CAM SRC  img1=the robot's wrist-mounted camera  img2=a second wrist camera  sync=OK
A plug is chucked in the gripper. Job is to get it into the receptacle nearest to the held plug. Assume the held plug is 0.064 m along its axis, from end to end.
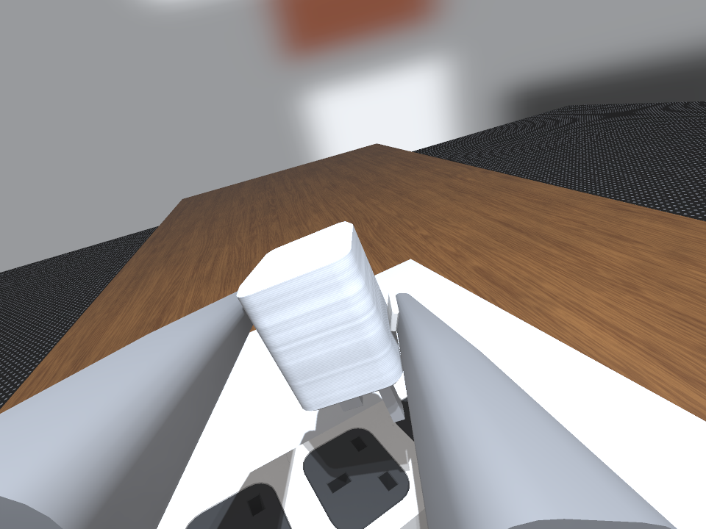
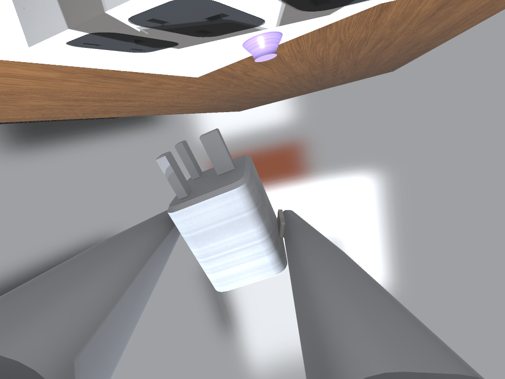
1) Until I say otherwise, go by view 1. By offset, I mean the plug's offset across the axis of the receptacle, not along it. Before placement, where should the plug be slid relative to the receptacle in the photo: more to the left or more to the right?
It should be slid more to the left.
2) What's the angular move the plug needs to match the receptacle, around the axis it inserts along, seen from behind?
33 degrees counterclockwise
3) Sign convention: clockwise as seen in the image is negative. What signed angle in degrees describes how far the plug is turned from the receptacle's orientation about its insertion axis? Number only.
-33
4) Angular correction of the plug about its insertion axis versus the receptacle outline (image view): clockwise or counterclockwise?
counterclockwise
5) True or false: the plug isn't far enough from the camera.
True
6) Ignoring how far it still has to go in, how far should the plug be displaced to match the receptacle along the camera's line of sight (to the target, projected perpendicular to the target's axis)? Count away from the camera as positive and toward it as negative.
+1.7 mm
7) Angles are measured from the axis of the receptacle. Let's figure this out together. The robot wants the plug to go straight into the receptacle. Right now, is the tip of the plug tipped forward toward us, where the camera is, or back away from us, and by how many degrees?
Forward toward us, 2 degrees.
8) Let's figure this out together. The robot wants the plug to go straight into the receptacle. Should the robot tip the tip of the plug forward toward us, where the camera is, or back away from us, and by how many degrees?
Back away from us, 2 degrees.
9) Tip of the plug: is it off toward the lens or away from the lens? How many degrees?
Toward the lens, 2°
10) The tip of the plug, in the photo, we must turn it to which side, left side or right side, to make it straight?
left
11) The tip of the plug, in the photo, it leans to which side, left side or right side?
right
